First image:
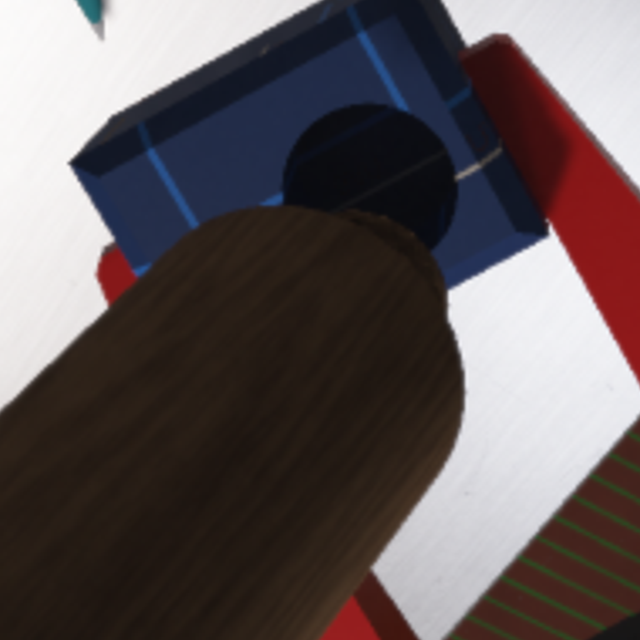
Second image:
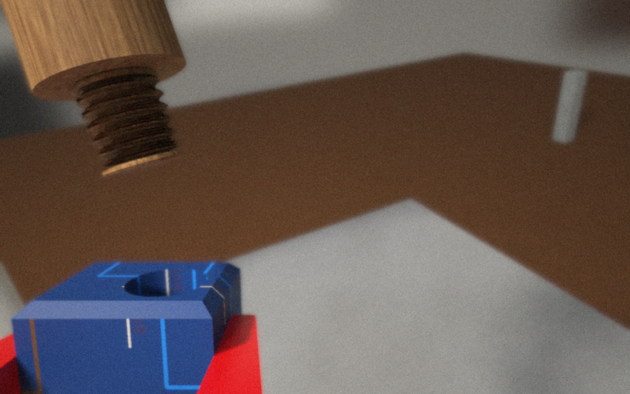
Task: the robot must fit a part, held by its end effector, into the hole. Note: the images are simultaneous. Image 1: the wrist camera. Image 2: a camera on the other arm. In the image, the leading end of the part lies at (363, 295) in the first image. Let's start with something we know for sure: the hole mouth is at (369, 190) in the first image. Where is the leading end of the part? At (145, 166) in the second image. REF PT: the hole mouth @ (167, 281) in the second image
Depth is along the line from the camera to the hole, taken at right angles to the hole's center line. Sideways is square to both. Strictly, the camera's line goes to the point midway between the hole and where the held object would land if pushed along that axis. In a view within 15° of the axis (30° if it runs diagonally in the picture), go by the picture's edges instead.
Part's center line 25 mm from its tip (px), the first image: (261, 411)
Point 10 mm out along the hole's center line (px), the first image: (364, 212)
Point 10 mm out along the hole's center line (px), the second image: (164, 236)
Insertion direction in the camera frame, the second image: [0.00, 0.99, 0.16]
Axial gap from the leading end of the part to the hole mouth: 25 mm
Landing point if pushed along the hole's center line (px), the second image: (153, 288)
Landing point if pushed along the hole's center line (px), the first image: (375, 230)
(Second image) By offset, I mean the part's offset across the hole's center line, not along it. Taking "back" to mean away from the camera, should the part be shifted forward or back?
back
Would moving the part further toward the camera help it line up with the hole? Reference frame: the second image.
No
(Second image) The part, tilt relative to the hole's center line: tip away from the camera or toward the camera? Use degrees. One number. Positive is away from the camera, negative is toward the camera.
-7
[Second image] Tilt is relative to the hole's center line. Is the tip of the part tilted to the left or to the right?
The tip is tilted to the right.
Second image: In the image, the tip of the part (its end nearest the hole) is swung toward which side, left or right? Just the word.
right
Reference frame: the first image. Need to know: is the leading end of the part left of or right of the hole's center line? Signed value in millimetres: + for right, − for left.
1
